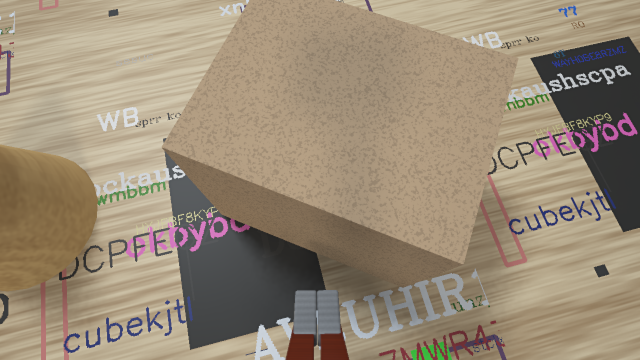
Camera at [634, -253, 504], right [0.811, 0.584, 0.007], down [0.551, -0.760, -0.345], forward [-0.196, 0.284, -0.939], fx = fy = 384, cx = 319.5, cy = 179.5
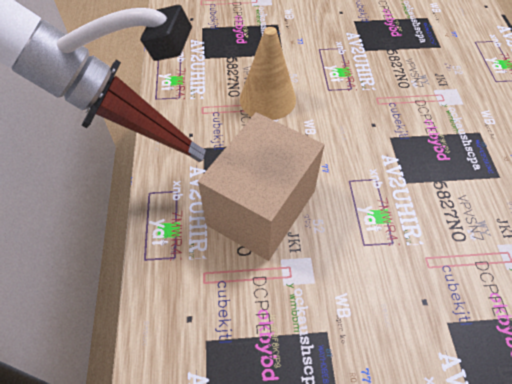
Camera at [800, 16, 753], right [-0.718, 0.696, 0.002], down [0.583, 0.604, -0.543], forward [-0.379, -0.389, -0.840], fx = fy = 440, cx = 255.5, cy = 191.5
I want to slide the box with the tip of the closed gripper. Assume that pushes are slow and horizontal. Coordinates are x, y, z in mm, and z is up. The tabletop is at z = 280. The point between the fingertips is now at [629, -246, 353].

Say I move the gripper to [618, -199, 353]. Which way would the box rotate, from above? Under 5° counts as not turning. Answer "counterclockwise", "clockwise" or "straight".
counterclockwise

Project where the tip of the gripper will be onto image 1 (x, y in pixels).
[360, 183]

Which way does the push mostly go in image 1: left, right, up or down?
up
